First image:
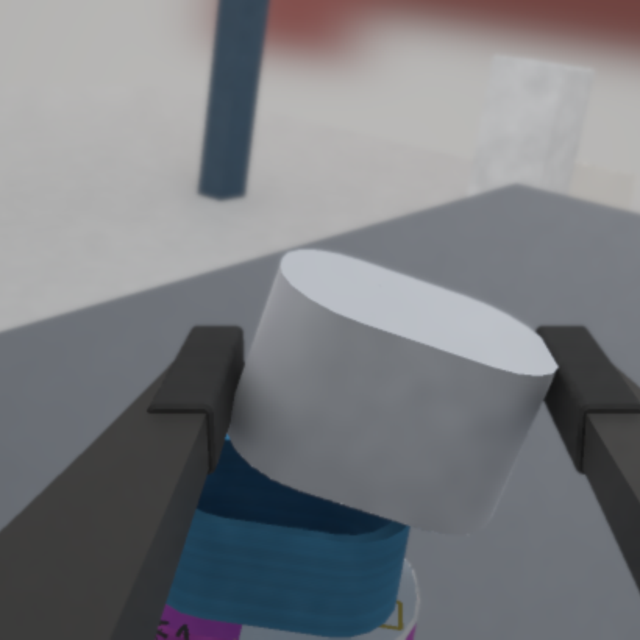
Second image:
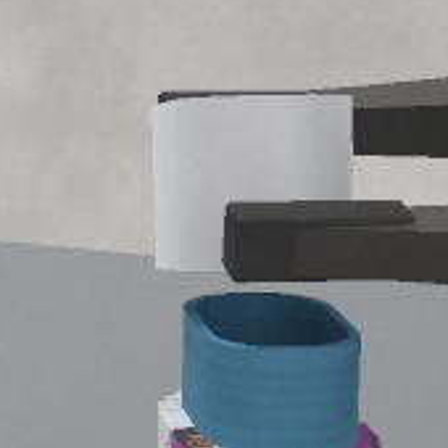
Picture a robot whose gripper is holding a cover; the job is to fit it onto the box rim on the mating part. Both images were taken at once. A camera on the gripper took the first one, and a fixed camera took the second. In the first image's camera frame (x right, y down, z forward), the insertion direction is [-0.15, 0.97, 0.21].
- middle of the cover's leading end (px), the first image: (360, 457)
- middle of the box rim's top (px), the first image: (288, 483)
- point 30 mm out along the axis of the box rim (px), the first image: (313, 308)
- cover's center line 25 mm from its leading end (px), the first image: (415, 318)
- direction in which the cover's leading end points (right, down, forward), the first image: [-0.34, 0.92, 0.20]
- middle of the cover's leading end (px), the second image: (252, 269)
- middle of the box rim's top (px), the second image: (270, 320)
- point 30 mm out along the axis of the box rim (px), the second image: (275, 130)
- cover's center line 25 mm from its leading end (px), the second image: (249, 112)
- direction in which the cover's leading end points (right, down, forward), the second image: [0.02, 1.00, 0.09]
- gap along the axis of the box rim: 5.9 mm
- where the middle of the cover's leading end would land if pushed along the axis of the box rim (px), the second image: (251, 305)
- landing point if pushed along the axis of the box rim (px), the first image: (354, 490)
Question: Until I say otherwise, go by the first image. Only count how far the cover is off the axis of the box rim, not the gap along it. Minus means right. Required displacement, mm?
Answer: 10.8 mm
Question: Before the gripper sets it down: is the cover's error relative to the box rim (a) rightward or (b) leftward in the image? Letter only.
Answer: a
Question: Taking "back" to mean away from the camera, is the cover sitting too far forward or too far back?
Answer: too far back
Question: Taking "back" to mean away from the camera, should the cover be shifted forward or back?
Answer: forward
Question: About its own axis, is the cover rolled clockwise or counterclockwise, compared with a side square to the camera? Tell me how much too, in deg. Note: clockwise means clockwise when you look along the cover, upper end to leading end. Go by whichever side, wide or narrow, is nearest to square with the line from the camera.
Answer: counterclockwise, 11°
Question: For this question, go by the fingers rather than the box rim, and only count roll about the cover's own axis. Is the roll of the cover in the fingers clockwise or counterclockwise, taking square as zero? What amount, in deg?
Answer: 0°
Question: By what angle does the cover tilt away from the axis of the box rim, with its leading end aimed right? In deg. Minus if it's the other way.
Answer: -11
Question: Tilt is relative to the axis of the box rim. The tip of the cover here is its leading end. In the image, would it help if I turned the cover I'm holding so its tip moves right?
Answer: Yes
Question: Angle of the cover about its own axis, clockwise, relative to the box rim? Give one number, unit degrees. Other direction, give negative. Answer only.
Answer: -1
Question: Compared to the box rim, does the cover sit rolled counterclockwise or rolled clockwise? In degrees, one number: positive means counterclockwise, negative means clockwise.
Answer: 1
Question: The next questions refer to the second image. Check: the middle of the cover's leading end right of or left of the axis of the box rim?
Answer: left
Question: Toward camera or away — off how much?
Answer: 10.4 mm away from the camera.
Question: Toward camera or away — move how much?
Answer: 10.4 mm toward the camera.
